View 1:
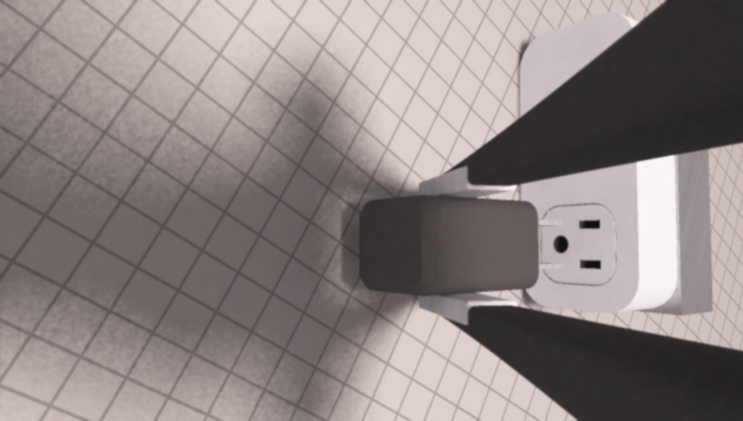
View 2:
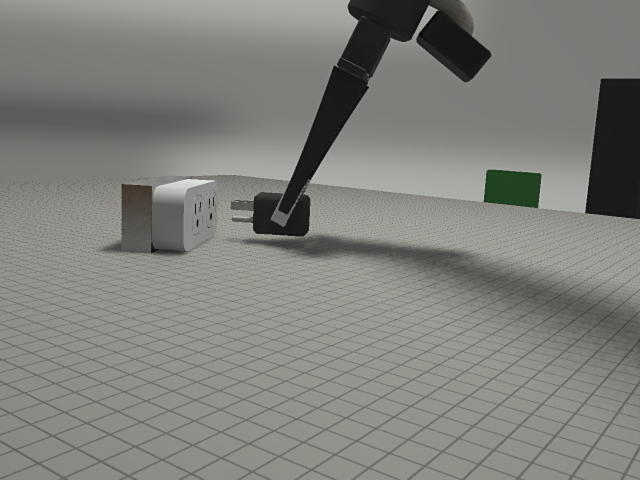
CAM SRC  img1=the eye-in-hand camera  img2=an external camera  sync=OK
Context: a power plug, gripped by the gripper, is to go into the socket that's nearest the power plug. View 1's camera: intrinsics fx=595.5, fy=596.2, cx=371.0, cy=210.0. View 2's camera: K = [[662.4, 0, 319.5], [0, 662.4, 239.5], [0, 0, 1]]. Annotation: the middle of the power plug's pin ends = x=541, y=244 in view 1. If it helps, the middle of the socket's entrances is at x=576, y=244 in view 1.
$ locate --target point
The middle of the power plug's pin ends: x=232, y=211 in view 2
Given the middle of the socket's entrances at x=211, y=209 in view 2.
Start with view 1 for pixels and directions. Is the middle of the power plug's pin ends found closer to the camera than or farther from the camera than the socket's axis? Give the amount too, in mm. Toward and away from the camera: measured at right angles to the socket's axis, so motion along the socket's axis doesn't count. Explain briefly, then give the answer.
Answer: View 1: tip at x=541, y=244, socket at x=576, y=244
View 2: tip at x=232, y=211, socket at x=211, y=209
Let g be the gap along the axis, d the offset away from view 1's camera, and s the offset downward in view 1
s ≈ 0.1 mm
In view 1 it looks 10.2 mm out along the axis: 0.58 g + 0.82 d = 10.2
In view 2 it looks 16.4 mm out along the axis: 0.97 g + 0.03 d + 0.24 s = 16.4
Solving: g = 16.9 mm, d = 0.5 mm
Answer: 0.5 mm farther

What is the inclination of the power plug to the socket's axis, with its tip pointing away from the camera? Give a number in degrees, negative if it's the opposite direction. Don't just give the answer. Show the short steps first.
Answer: Tip at x=541, y=244
50 mm back along its center line: x=418, y=245
If it were straight, that would be at x=418, y=243
The difference has a component of 0.1 px closer to the camera
At about 2.49 px/mm, that's 0.1 / 2.49 = 0.0 mm
Its rear end leans asin(0.0 / 50) = 0° that way
Answer: 0
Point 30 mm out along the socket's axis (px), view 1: x=514, y=244
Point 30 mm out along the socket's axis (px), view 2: x=248, y=211
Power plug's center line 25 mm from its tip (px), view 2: x=264, y=213
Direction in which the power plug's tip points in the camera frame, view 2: [-1.00, -0.06, 0.08]
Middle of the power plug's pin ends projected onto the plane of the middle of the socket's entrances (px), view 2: x=211, y=209
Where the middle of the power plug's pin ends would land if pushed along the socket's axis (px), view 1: x=574, y=244

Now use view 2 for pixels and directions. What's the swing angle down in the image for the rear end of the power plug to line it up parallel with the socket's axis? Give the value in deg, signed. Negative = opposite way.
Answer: 0
